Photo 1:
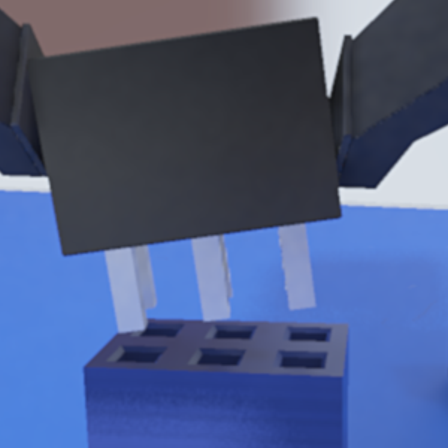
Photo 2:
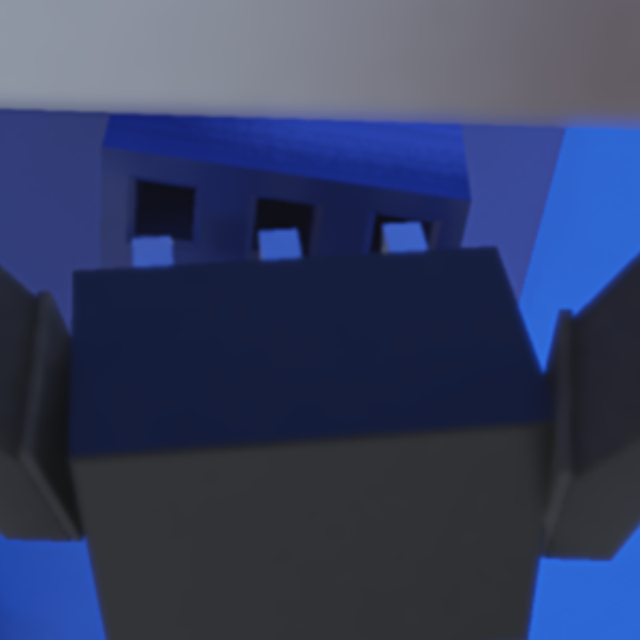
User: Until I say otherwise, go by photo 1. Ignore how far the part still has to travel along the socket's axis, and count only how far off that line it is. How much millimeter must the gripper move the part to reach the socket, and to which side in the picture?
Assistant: 0.8 mm to the right
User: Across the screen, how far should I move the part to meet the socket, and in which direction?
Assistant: 0.8 mm to the right
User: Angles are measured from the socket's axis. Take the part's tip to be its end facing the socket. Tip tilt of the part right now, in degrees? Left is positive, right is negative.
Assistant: -6.8°
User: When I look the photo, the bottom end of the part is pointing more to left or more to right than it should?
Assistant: right
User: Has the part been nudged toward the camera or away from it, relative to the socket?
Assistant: Toward it
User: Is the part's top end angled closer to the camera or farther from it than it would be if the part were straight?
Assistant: It's angled farther from the camera.
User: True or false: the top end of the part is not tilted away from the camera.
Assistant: False
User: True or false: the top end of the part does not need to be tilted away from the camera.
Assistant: True
